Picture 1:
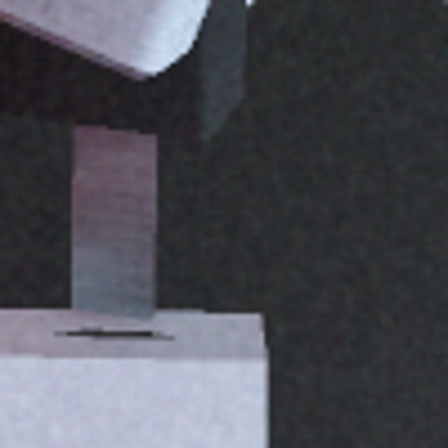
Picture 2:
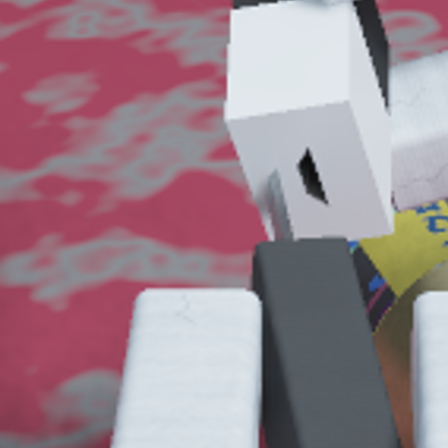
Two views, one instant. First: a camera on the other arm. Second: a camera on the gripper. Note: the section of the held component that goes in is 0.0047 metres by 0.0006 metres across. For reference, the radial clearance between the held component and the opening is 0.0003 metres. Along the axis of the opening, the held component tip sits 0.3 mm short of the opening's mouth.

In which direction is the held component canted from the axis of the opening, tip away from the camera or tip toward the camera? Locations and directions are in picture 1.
Away

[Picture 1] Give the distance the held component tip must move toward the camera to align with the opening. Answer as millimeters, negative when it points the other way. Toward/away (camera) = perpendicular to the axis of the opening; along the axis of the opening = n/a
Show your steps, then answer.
Picture 1: tip at (113, 312), opening at (114, 334)
Picture 2: tip at (271, 188), opening at (310, 178)
Let g be the gap along the axis, d the offset away from picture 1's camera, and s the offset to the right in picture 1
s ≈ -0.1 mm
In picture 1 it looks 1.1 mm out along the axis: 0.97 g + 0.25 d = 1.1
In picture 2 it looks -3.2 mm across the axis (right is positive): -0.97 d - 0.25 s = -3.2
Solving: g = 0.3 mm, d = 3.3 mm
=> 3.3

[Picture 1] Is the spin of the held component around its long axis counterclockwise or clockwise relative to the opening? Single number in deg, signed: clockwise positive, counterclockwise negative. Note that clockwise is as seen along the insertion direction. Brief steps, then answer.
Across its tip, its midline runs from (74, 306) to (153, 319)
Matched to the opening, that would run from (71, 311) to (155, 313)
So it's rolled about 18° clockwise
=> 18
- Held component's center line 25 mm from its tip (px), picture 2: (325, 420)
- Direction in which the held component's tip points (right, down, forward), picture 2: [-0.16, -0.58, 0.80]
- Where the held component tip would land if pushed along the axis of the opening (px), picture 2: (271, 185)
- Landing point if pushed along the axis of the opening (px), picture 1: (113, 318)
